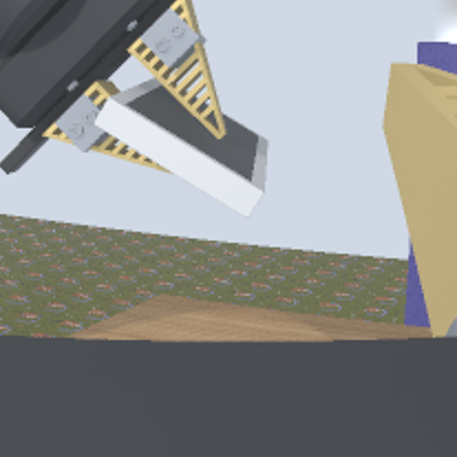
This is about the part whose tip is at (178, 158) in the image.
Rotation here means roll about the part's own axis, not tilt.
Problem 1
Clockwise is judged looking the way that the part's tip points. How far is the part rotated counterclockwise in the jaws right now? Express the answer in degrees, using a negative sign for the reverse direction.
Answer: -14
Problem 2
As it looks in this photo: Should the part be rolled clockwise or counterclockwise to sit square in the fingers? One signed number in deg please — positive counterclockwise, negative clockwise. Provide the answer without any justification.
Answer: -14
